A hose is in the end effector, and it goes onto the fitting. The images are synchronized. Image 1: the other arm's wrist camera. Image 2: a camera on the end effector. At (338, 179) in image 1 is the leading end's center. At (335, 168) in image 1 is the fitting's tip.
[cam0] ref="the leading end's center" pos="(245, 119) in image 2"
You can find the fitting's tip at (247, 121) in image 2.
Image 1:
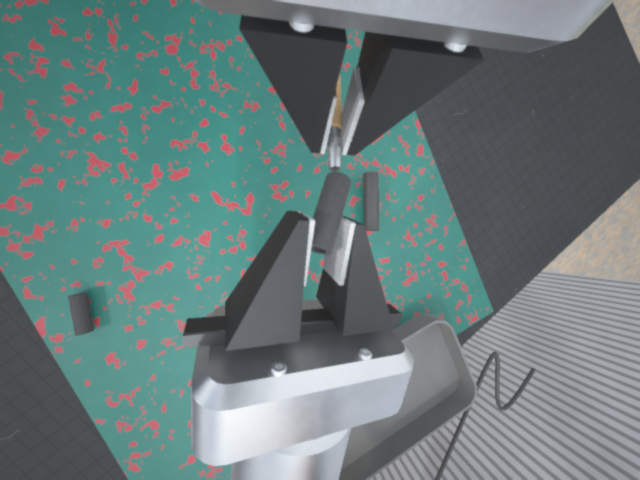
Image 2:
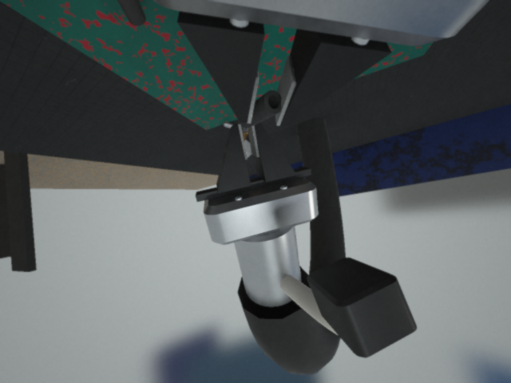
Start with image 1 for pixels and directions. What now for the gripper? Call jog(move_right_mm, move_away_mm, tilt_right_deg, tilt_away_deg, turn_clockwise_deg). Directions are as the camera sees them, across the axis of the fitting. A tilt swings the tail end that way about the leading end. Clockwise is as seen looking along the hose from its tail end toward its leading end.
jog(-1.4, -0.6, 16, 11, 0)
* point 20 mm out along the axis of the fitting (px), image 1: (336, 215)
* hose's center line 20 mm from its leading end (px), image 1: (325, 222)
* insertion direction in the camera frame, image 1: [-0.02, -0.99, 0.15]
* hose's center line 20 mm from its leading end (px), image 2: (261, 109)
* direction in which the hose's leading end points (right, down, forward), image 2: [-0.46, -0.09, 0.88]
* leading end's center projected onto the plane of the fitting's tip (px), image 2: (244, 121)
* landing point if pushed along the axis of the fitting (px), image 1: (338, 169)
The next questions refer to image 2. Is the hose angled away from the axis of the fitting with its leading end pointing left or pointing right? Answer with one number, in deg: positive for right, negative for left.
-19
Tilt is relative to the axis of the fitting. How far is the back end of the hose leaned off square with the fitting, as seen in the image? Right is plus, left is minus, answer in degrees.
19°
